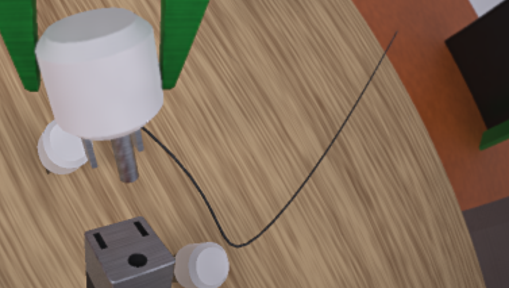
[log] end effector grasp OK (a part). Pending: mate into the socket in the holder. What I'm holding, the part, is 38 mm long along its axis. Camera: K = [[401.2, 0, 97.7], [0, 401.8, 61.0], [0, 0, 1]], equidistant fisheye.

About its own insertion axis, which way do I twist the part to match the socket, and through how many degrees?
Counterclockwise, through 5 degrees.

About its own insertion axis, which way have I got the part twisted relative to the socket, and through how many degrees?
Clockwise, through 5 degrees.

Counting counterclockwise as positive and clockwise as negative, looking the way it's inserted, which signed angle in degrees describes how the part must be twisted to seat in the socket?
5°

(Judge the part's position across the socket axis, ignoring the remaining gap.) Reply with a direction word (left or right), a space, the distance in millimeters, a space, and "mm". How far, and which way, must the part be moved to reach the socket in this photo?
right 3 mm

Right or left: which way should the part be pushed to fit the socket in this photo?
It should be pushed to the right.

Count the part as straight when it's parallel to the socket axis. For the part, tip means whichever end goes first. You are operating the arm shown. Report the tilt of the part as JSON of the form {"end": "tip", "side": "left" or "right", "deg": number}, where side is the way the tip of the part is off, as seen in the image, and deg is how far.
{"end": "tip", "side": "right", "deg": 11}

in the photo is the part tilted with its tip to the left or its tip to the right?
right

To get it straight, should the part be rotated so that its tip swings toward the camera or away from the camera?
Toward the camera

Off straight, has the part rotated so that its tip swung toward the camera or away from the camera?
Away from the camera

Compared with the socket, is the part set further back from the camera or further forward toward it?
Further back

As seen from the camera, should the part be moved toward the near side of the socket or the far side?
near

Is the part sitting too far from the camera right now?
Yes
